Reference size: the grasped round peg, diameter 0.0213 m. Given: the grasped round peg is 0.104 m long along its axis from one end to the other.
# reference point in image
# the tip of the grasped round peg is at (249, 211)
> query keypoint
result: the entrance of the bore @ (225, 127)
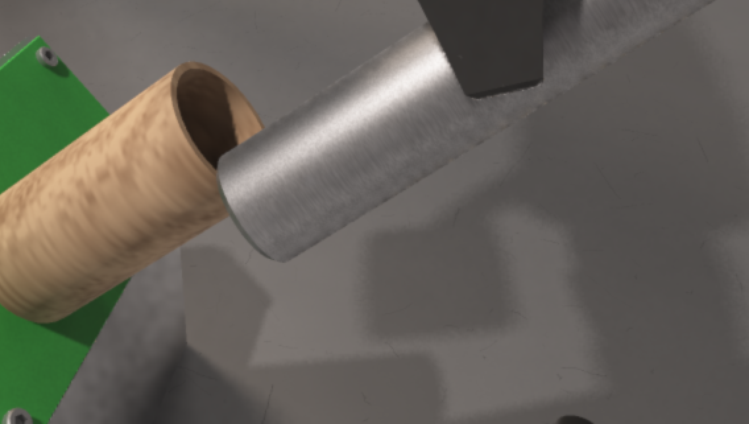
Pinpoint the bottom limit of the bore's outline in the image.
(262, 185)
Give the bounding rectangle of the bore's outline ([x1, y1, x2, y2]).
[176, 68, 270, 188]
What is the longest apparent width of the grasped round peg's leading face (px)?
108
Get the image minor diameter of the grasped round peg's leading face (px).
36
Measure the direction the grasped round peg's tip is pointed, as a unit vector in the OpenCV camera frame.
[-0.82, 0.53, 0.21]
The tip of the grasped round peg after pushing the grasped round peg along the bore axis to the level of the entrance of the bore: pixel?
(237, 219)
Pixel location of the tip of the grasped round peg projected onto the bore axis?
(236, 120)
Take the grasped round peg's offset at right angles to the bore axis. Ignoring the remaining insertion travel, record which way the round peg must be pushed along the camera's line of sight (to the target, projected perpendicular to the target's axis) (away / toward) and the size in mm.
Away, 14 mm
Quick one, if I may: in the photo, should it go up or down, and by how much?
Up, 15 mm
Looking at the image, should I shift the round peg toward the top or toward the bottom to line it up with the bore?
Shift it toward the top of the image.
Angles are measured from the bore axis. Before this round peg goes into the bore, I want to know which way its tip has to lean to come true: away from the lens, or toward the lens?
Away from the lens
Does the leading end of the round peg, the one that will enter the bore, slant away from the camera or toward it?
toward
